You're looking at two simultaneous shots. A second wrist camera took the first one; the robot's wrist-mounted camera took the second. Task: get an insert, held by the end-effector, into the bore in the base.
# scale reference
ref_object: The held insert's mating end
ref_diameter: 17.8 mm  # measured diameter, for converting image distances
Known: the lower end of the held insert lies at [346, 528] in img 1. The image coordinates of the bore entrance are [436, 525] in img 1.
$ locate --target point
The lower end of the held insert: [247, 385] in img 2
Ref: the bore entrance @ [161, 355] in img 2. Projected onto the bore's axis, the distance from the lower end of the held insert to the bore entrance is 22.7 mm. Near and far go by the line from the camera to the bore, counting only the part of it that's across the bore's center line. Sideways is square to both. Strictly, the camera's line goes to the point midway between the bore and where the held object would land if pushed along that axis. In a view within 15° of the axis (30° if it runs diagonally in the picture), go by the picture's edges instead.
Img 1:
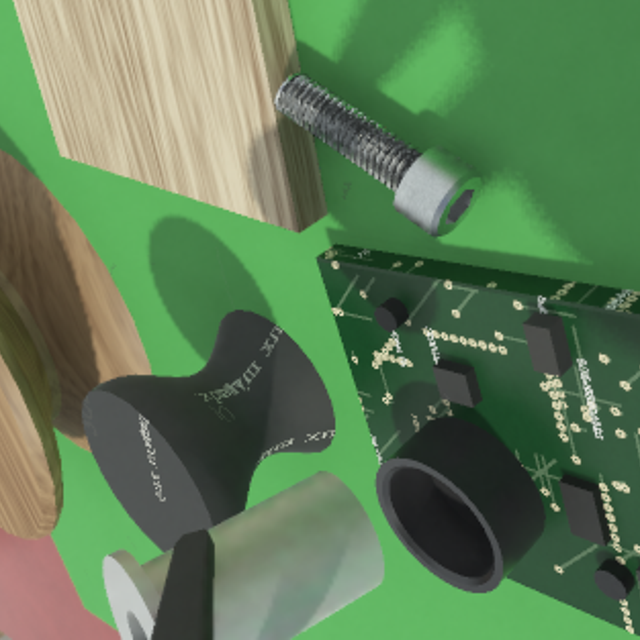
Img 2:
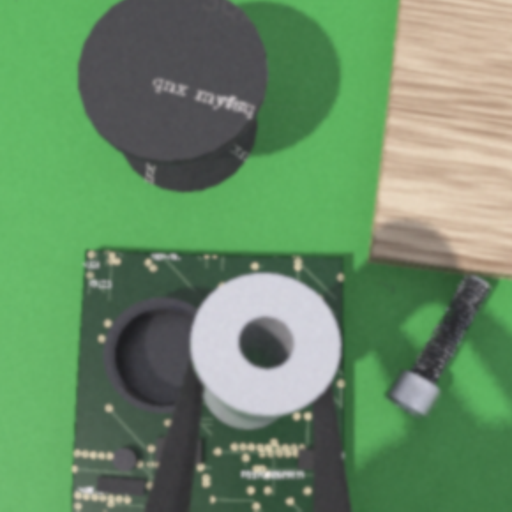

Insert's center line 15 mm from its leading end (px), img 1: [260, 576]
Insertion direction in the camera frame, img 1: [0.71, -0.41, 0.57]
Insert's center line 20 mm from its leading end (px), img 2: [257, 362]
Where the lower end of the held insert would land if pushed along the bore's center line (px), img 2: [250, 388]
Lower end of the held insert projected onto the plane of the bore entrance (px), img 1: [439, 439]
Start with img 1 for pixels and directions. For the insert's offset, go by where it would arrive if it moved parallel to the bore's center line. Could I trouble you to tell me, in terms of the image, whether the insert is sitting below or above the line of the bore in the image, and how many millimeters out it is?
Above, 9.1 mm
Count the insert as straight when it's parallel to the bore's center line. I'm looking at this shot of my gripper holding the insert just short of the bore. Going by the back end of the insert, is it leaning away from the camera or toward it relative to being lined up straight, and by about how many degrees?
Away from the camera, 3°
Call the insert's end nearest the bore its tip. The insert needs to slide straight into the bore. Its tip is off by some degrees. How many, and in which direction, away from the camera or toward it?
3 degrees, toward the camera.
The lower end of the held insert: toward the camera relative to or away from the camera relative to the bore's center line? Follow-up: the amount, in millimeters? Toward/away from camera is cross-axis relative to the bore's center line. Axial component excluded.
19.0 mm toward
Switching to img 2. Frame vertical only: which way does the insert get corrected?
Toward the top
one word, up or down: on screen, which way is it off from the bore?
down
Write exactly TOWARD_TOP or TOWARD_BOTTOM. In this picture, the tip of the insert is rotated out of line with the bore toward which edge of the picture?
TOWARD_BOTTOM
